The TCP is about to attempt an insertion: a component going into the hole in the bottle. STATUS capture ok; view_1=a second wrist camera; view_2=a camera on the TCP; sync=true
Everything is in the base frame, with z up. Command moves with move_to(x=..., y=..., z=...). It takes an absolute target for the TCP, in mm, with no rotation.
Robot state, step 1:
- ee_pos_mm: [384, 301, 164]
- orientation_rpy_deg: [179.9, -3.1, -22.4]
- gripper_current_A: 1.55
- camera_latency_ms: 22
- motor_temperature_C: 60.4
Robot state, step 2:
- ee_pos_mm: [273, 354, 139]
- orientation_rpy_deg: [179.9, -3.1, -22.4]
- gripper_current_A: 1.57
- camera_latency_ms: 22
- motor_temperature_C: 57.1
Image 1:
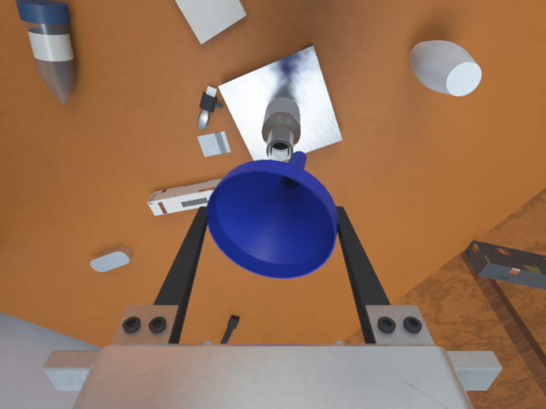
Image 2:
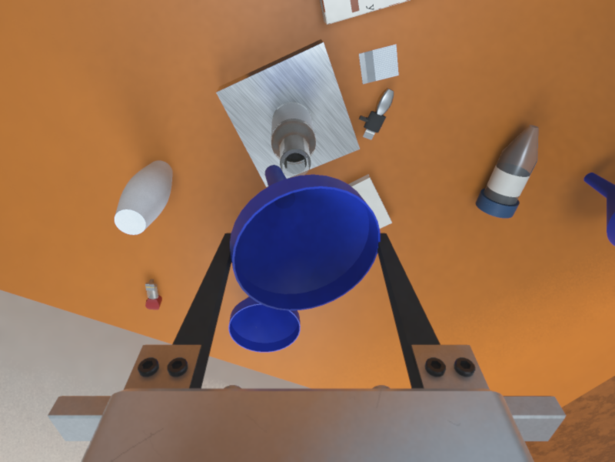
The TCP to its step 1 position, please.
move_to(x=384, y=301, z=164)
